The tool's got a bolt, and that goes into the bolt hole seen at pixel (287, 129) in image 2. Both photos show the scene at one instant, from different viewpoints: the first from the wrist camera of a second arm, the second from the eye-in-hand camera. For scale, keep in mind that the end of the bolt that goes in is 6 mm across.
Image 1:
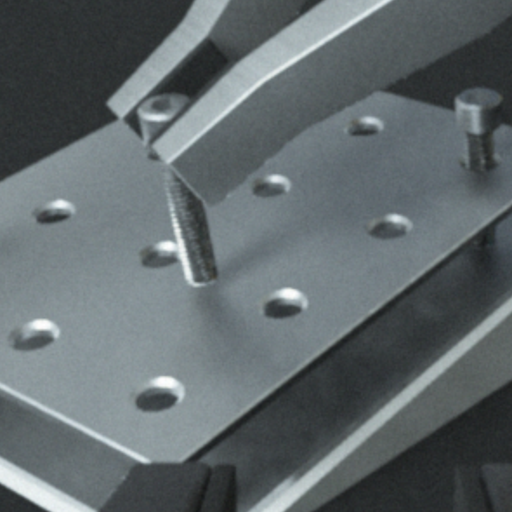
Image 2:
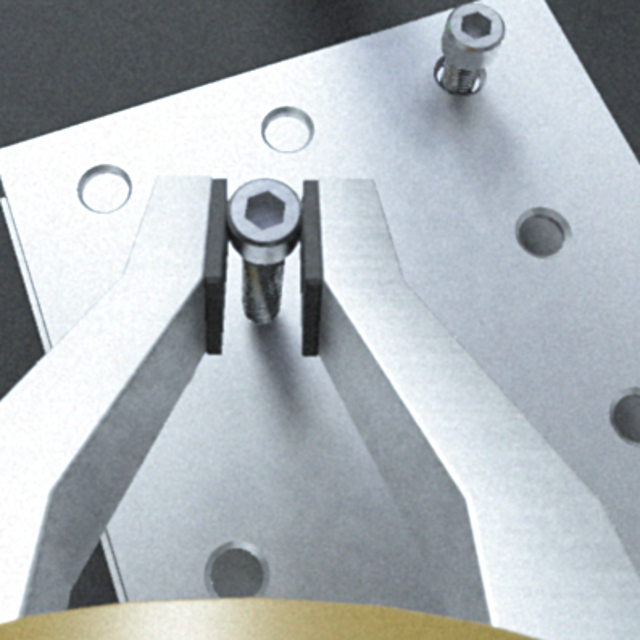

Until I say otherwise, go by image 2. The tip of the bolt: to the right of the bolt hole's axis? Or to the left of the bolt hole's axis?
Left

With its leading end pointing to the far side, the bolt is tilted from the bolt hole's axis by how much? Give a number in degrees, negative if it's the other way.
-1

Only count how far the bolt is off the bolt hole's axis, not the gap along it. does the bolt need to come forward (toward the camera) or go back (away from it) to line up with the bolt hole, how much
back, 31 mm

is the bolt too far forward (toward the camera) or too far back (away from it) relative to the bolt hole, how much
too far forward, 31 mm
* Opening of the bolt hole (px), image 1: (33, 335)
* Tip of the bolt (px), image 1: (202, 277)
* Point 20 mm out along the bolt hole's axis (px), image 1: (2, 235)
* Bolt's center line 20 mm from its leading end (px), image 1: (181, 178)
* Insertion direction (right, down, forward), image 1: [0.06, 0.77, 0.63]
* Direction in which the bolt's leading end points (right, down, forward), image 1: [0.08, 0.77, 0.63]
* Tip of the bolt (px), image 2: (261, 306)
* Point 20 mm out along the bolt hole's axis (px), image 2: (291, 62)
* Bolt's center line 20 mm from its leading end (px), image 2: (263, 253)
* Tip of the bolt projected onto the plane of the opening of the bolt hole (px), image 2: (261, 310)
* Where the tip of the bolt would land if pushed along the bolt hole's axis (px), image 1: (203, 286)

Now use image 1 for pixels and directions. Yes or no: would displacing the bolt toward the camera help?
Yes
